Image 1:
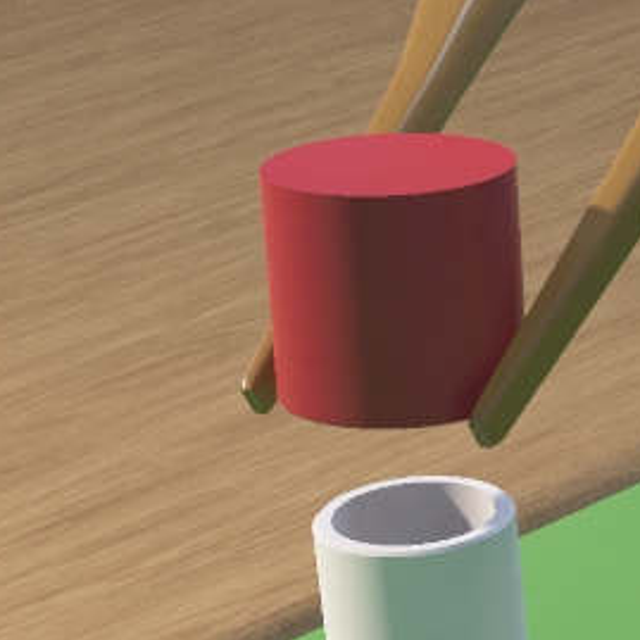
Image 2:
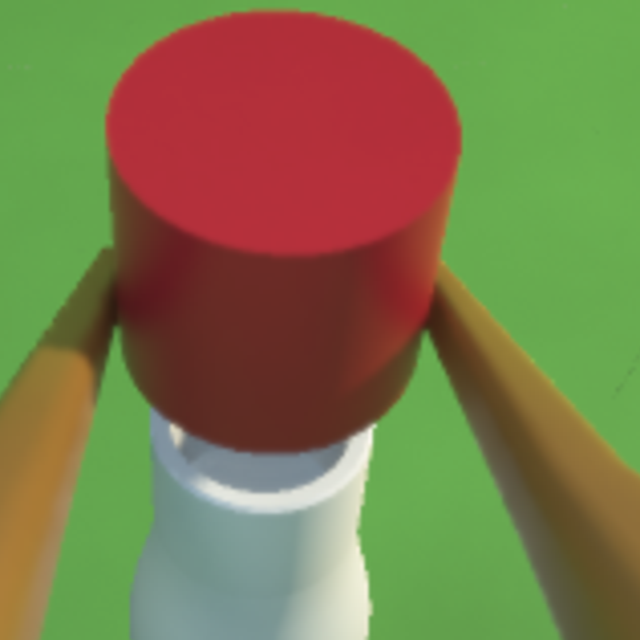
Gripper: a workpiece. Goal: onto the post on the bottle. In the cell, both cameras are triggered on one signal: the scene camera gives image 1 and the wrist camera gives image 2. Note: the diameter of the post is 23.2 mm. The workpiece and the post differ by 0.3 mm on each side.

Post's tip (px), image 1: (414, 513)
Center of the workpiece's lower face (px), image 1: (404, 391)
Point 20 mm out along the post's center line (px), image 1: (396, 351)
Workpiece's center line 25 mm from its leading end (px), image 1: (389, 178)
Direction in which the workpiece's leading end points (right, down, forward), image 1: [0.00, 0.94, 0.35]
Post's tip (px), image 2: (261, 417)
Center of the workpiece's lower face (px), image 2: (270, 329)
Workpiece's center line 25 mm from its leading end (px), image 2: (283, 135)
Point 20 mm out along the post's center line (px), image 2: (270, 283)
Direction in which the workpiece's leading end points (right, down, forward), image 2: [-0.03, 0.75, 0.66]
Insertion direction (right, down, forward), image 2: [-0.03, 0.80, 0.61]
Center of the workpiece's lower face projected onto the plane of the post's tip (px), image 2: (264, 424)
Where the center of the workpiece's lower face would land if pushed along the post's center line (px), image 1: (417, 509)
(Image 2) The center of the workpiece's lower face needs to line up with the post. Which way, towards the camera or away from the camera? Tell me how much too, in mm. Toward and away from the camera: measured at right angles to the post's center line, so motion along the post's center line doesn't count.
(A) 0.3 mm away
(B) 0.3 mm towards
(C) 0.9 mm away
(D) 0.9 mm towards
C
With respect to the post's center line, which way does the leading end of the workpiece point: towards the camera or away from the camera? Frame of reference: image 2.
Away
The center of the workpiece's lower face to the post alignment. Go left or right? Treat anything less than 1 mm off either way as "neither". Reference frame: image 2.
neither
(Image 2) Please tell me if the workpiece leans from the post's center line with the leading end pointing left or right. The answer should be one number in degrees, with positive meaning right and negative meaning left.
0
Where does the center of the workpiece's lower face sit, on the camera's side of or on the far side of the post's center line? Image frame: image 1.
Far side
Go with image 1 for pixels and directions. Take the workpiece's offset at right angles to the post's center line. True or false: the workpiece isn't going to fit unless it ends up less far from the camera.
True
